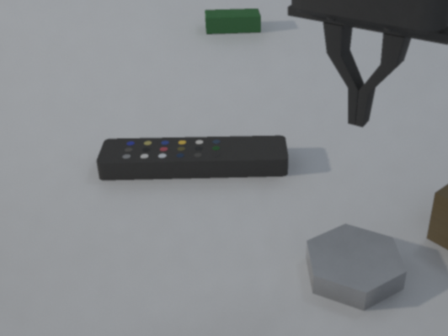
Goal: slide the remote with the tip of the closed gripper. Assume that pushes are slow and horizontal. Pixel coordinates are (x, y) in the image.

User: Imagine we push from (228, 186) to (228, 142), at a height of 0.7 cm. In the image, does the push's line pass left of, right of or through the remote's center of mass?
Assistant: Right of it

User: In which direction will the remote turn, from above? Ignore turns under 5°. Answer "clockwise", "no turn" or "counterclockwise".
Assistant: counterclockwise
